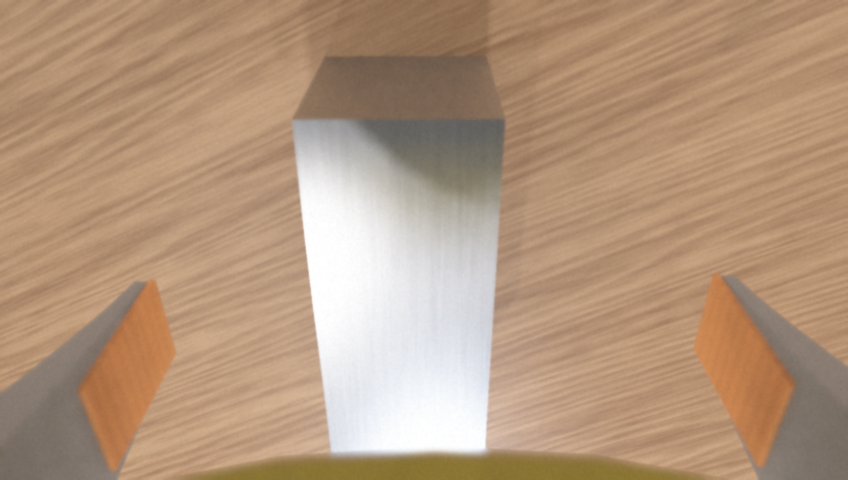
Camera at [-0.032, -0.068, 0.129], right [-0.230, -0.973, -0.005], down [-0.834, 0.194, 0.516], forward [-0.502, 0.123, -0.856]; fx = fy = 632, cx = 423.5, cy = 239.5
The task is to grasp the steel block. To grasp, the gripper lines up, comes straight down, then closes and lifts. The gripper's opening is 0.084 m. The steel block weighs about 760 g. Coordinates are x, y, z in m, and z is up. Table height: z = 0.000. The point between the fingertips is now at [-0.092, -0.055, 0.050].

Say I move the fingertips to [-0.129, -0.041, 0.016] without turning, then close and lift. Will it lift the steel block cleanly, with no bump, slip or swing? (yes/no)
yes
